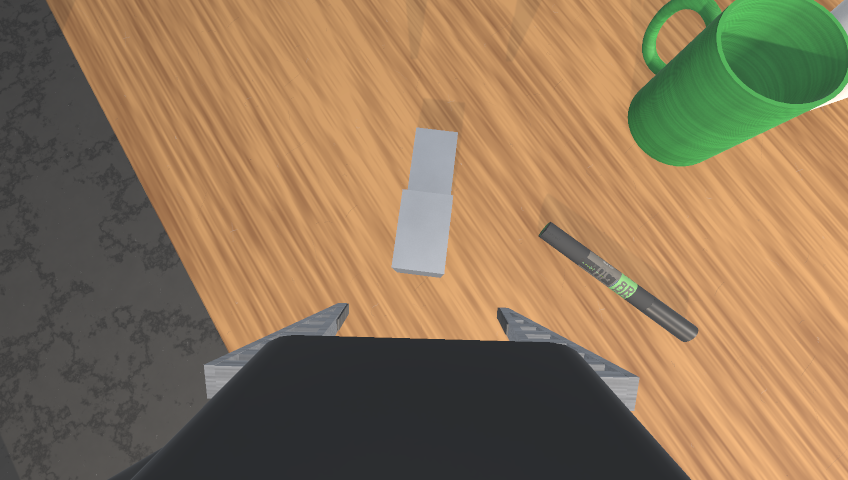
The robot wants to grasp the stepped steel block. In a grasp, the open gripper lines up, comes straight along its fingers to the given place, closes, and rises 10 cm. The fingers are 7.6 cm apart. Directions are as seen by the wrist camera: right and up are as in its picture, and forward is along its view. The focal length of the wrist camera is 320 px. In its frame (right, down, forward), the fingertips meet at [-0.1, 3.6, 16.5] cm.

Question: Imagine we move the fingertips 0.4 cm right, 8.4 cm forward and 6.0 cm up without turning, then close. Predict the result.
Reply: It's held firmly, and lifts cleanly.

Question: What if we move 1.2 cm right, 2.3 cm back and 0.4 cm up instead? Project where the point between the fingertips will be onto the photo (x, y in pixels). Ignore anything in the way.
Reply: [449, 312]

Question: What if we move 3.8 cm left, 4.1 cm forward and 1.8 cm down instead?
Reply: [363, 324]
